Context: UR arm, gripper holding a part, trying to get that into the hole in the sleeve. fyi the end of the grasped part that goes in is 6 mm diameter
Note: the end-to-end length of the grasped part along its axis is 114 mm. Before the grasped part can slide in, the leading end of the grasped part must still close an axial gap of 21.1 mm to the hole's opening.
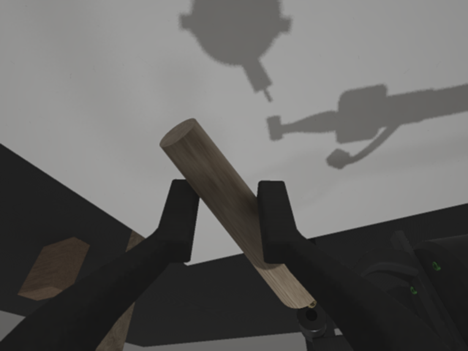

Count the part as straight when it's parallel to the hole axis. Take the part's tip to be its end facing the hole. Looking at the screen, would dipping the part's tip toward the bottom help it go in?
No
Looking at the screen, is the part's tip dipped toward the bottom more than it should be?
Yes
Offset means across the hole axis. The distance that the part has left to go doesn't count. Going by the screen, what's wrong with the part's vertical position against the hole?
It's high
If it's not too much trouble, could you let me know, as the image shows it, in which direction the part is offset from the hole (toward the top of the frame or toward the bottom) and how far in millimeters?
Toward the top of the frame, 1.1 mm
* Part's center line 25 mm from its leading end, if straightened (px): (309, 286)
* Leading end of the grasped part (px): (310, 302)
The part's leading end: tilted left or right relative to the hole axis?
Right
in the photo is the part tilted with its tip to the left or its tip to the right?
right
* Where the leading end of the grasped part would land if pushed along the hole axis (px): (312, 312)
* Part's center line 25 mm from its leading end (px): (292, 278)
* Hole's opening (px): (311, 314)
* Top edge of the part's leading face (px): (310, 296)
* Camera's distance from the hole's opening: 17.7 cm
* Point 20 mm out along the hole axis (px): (310, 305)
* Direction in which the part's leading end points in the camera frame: [0.50, 0.69, 0.52]
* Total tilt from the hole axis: 19°
